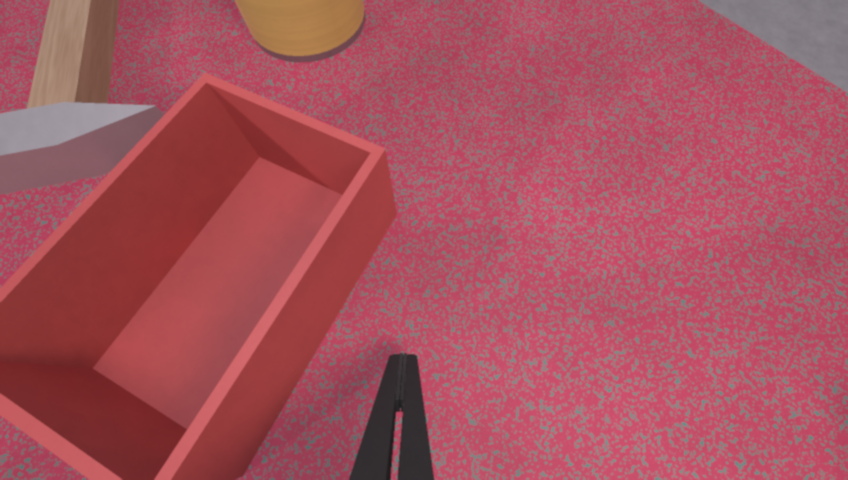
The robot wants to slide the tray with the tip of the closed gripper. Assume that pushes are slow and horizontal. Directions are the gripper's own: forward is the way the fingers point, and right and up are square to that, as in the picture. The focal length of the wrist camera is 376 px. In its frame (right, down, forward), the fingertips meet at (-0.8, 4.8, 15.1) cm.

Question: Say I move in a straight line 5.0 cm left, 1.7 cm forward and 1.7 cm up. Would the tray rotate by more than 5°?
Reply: No.

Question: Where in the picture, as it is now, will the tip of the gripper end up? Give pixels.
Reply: (288, 302)

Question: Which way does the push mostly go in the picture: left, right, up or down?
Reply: left

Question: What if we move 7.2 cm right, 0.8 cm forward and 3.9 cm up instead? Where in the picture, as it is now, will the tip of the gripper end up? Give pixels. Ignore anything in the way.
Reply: (591, 260)

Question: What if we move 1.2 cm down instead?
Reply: (404, 381)
